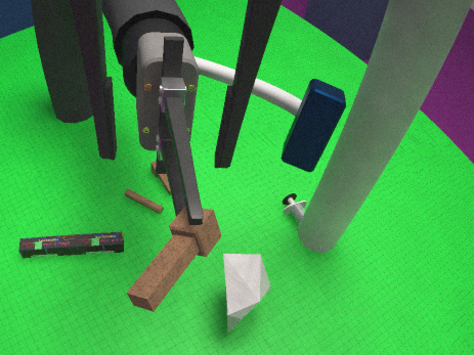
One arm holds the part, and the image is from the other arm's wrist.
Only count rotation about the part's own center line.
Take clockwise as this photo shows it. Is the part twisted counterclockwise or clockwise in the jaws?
Counterclockwise

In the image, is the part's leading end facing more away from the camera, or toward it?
Toward

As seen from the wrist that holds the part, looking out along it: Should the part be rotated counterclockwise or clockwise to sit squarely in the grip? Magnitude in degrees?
Counterclockwise, 24 degrees
